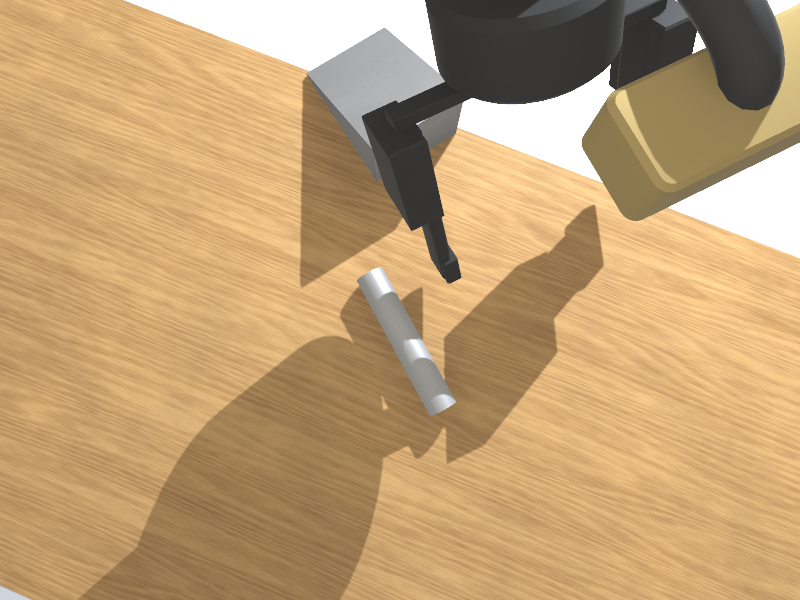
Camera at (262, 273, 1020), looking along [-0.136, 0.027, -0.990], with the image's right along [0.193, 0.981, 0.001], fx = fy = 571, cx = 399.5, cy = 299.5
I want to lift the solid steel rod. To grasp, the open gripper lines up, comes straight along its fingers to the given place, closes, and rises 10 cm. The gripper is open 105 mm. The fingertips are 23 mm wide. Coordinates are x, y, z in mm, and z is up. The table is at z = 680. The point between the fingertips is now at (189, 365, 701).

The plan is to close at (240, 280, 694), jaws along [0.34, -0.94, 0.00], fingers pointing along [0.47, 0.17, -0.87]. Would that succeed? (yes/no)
yes
